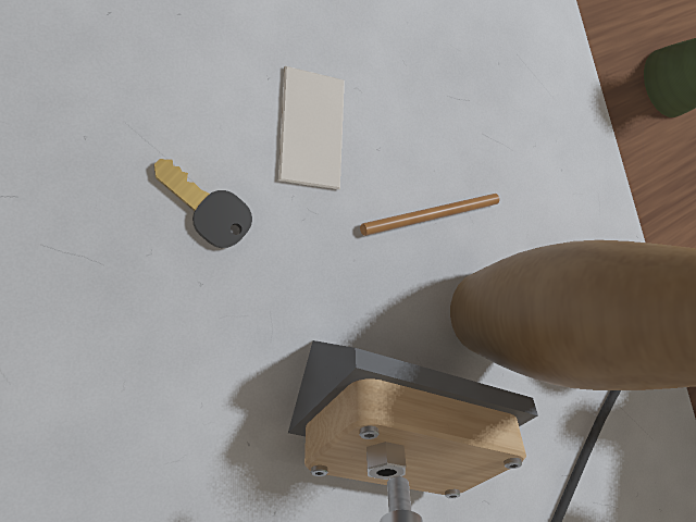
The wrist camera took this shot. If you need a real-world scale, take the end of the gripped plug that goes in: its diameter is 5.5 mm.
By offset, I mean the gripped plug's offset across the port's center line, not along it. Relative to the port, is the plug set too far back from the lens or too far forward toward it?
Too far forward toward the lens, 23.9 mm.
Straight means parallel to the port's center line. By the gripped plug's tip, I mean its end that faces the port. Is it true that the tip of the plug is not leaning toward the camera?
Yes
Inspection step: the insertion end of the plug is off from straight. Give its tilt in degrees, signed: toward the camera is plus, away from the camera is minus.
-16°
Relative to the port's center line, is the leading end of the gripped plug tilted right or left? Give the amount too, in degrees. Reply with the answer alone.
0 degrees
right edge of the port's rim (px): [396, 471]
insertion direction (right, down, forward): [-0.02, -0.74, 0.68]
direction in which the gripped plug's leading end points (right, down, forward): [0.00, -0.53, 0.85]
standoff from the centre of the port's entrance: 10.7 mm
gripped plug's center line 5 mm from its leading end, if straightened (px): [399, 501]
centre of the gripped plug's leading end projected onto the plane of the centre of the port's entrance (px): [394, 439]
